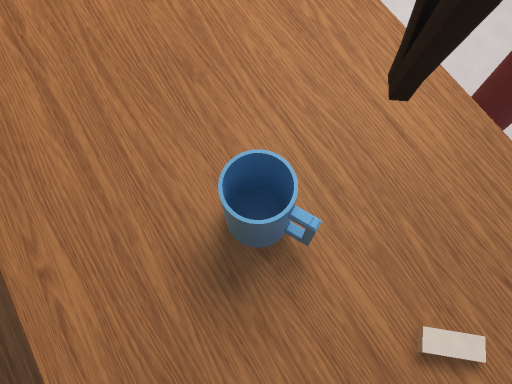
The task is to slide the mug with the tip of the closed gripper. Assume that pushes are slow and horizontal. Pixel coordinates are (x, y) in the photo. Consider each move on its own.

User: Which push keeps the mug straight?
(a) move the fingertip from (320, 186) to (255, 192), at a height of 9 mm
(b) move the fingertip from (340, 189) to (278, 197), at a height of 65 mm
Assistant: (b)
